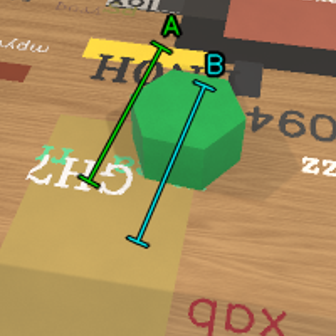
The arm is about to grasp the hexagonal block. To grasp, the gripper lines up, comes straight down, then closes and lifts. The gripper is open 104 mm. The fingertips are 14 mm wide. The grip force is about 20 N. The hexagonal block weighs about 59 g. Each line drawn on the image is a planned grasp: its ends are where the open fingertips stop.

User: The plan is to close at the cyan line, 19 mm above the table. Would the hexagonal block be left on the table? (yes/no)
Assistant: no
